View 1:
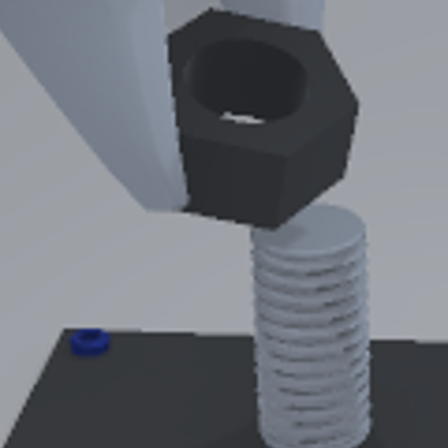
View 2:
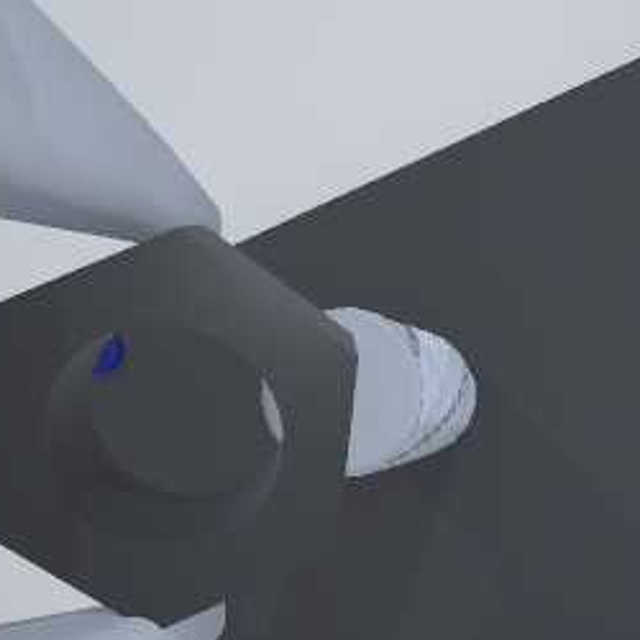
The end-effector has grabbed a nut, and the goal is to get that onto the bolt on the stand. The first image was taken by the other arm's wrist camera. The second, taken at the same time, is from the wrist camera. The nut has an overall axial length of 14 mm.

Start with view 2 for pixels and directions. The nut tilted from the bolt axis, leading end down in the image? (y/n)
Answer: no
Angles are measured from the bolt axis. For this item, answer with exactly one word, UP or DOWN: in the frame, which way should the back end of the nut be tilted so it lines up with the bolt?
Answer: UP
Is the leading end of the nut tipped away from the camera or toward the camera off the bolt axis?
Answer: away
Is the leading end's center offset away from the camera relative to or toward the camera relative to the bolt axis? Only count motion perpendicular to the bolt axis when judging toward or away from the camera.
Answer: away
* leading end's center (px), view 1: (235, 155)
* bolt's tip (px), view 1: (308, 226)
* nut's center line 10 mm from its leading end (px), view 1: (244, 100)
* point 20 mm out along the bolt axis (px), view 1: (303, 88)
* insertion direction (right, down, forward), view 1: [-0.01, 0.91, 0.41]
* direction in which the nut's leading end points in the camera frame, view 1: [-0.20, 0.73, 0.66]
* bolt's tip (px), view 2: (339, 392)
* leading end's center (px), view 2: (190, 402)
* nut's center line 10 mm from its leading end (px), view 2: (172, 428)
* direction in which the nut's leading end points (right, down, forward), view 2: [-0.15, -0.24, 0.96]
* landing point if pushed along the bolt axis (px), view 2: (232, 402)
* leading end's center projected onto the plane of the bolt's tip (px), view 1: (238, 214)
